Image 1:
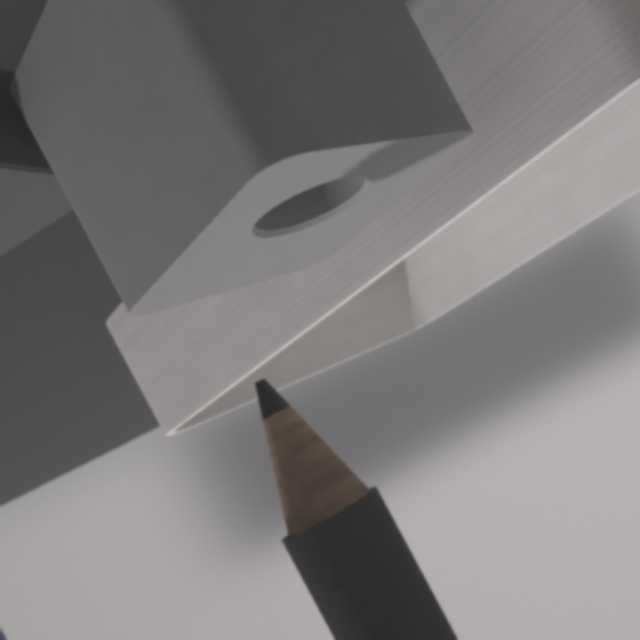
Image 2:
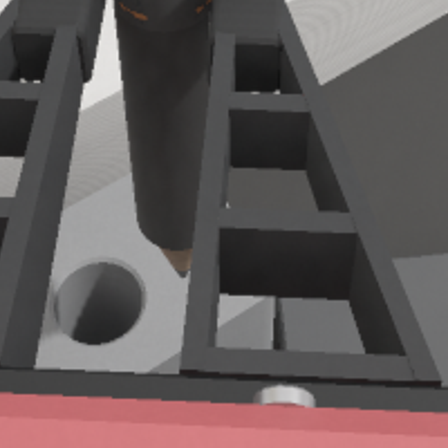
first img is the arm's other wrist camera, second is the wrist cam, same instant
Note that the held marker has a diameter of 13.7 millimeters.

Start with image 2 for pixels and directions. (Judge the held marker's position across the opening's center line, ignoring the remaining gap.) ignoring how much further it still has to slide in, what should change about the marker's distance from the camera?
make it farther
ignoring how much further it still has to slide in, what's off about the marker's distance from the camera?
it's too close
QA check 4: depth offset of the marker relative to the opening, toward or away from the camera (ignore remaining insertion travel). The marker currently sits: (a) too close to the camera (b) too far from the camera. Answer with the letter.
a
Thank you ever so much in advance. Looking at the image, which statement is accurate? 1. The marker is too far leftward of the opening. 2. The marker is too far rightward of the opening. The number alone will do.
2
